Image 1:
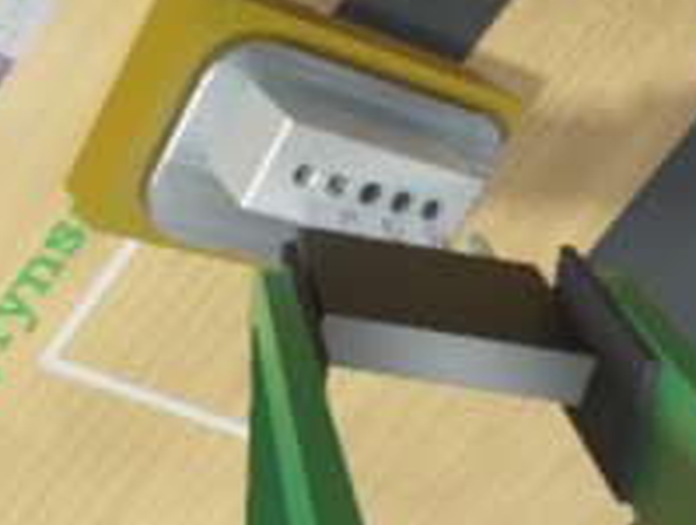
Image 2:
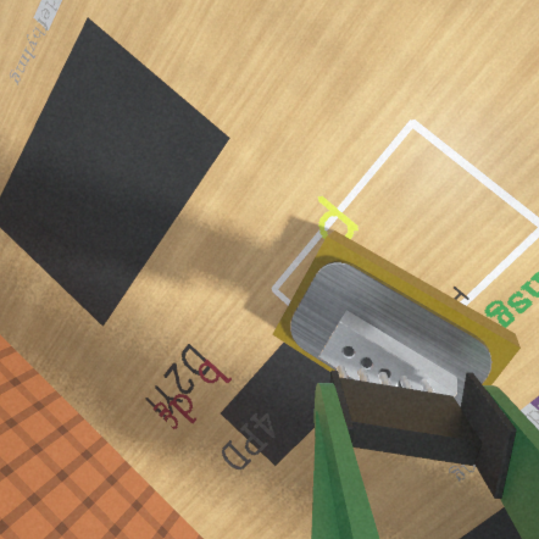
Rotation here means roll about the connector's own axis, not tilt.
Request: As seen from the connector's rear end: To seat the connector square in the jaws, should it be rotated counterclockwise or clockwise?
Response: Counterclockwise
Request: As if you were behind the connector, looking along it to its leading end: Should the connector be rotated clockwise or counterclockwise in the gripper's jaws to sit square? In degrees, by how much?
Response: Counterclockwise, 10 degrees
